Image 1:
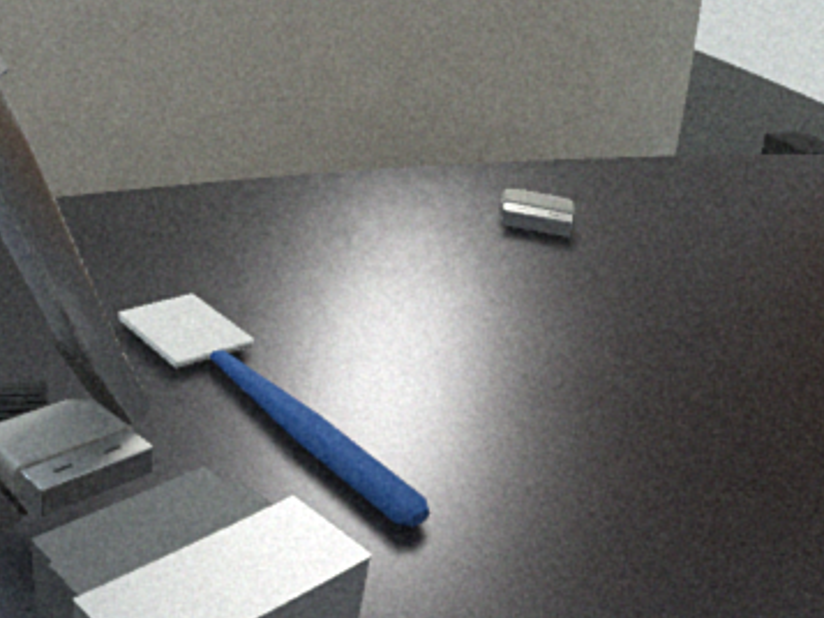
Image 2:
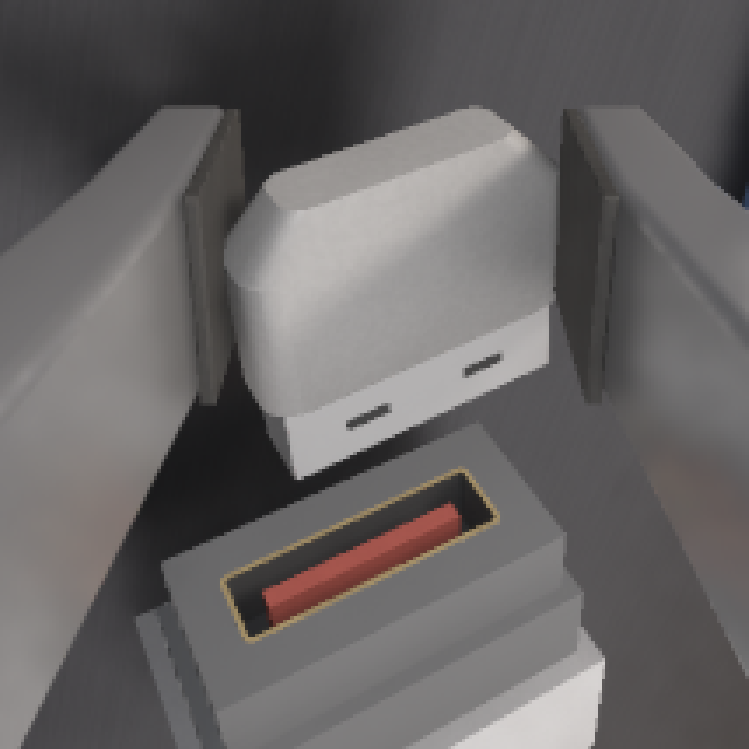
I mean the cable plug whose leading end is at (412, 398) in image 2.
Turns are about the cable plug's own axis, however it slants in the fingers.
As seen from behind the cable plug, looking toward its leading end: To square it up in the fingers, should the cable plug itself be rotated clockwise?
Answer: Yes
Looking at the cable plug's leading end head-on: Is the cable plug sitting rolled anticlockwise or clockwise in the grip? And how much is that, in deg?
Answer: 29° clockwise
